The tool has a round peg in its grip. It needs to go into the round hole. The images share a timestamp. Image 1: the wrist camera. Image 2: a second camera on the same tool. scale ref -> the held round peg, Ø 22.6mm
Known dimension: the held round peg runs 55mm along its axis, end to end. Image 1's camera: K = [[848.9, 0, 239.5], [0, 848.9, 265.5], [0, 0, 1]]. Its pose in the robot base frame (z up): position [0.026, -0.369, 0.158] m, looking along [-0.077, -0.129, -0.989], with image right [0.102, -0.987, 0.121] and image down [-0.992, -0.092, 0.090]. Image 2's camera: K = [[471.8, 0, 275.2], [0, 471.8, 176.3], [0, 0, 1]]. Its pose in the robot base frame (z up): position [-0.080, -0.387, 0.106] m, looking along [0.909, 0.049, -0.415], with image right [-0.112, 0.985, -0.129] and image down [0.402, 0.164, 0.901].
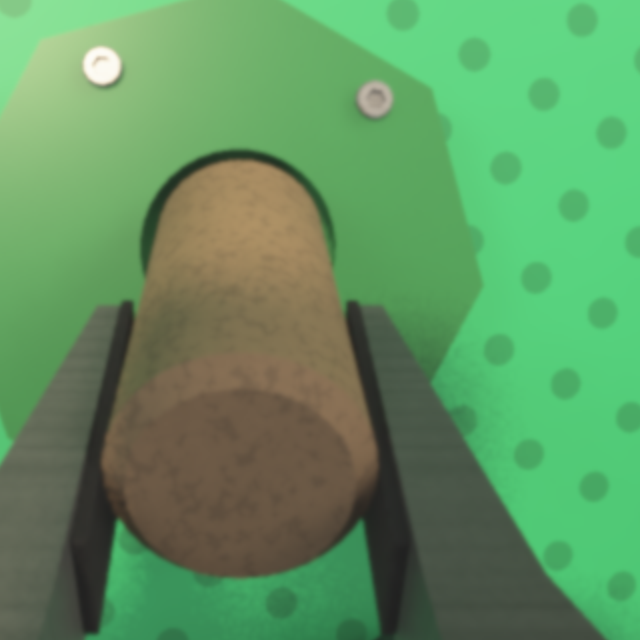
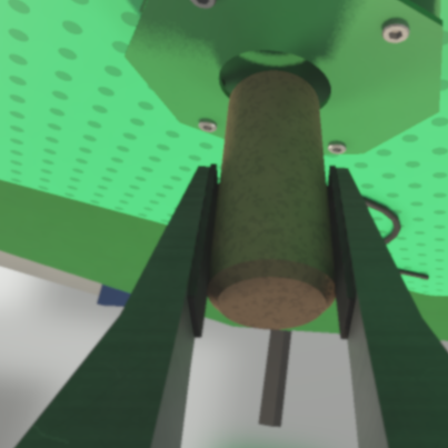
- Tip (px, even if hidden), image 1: [240, 234]
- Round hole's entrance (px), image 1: [239, 248]
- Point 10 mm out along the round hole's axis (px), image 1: [248, 253]
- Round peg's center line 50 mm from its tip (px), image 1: [240, 448]
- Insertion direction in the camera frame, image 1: [-0.12, -0.09, 0.99]
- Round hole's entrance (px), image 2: [274, 88]
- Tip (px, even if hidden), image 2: [273, 104]
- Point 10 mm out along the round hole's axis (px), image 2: [269, 122]
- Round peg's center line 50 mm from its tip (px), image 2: [271, 277]
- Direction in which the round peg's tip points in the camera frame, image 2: [0.00, -0.73, 0.68]
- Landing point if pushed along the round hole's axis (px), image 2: [275, 93]
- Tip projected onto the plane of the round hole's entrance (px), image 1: [237, 233]
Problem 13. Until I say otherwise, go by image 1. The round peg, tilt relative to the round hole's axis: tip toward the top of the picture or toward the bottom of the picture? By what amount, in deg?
Up, 18°
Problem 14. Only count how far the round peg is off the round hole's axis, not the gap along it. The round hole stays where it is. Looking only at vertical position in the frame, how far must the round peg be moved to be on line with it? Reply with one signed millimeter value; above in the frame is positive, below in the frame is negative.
-2 mm
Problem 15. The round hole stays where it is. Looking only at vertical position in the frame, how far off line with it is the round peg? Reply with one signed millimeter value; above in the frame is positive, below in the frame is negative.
+2 mm
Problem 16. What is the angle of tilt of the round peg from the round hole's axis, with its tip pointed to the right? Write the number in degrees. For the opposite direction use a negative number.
7
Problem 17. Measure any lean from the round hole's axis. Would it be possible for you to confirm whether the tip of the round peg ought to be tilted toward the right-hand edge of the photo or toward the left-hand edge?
It ought to be tilted toward the left-hand edge.
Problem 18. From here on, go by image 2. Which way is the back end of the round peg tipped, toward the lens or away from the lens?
Toward the lens
